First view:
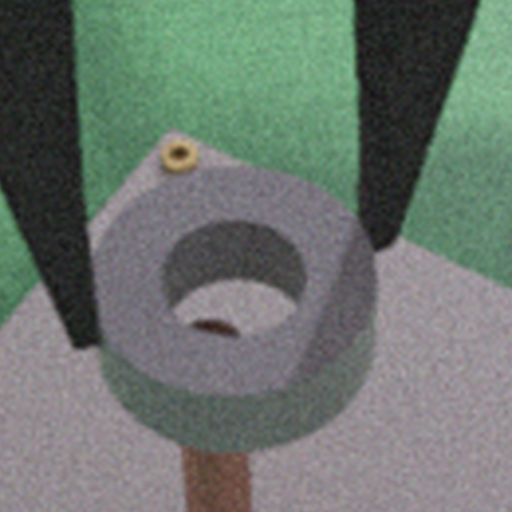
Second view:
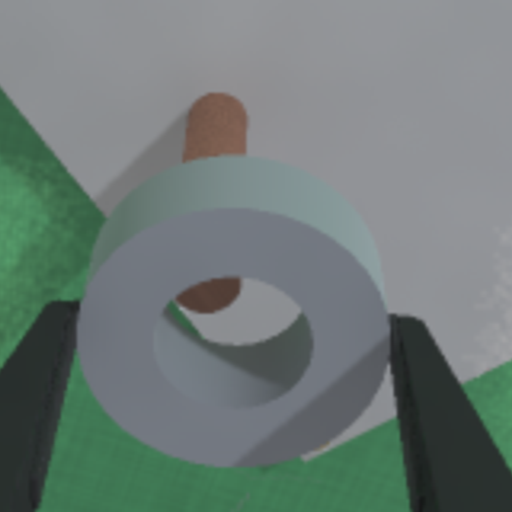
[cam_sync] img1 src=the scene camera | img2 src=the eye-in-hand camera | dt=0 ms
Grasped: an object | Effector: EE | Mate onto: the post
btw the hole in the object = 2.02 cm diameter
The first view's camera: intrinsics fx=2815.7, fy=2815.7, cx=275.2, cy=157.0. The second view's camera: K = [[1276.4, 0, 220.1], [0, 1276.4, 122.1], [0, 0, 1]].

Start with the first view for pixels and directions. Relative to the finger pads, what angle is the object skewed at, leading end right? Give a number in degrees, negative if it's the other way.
0

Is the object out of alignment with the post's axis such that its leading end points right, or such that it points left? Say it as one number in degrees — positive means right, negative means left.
0

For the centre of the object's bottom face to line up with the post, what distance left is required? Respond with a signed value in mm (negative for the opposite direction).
+4

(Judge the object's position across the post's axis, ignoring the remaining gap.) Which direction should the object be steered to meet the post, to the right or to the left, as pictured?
It should be steered to the left.
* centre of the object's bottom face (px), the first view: (236, 337)
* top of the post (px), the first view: (208, 348)
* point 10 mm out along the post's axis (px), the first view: (205, 305)
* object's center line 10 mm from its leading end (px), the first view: (234, 294)
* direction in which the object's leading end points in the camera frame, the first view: [0.02, 0.64, 0.77]
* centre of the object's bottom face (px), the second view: (235, 283)
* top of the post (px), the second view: (204, 282)
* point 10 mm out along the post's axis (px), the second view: (200, 324)
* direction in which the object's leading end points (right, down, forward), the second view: [0.03, -0.44, 0.90]
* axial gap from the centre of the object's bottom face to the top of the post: 0 mm
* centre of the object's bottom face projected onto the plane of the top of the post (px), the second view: (235, 282)
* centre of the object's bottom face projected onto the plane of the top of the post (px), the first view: (236, 338)

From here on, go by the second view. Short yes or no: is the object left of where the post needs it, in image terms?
No
